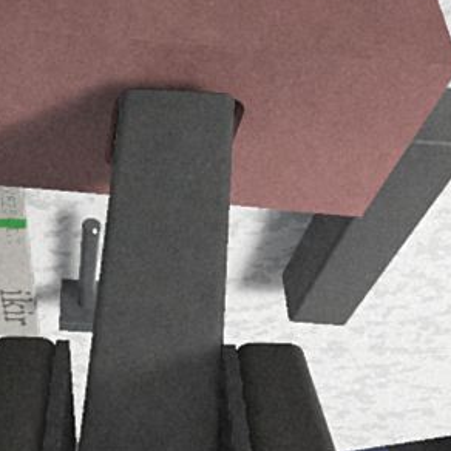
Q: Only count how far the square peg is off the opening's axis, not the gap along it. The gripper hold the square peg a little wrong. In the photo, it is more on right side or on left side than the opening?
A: Right side
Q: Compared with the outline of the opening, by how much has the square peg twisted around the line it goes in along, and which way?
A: Anticlockwise, 9.1°.
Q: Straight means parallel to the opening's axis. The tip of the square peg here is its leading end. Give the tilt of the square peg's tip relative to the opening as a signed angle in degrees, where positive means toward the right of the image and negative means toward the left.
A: +6.3°
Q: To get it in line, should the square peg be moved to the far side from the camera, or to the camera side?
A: To the far side from the camera, 7 mm.
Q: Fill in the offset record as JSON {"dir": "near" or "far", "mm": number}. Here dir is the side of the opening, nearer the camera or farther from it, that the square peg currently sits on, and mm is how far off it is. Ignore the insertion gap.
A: {"dir": "near", "mm": 7}
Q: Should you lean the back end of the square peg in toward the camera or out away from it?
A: toward
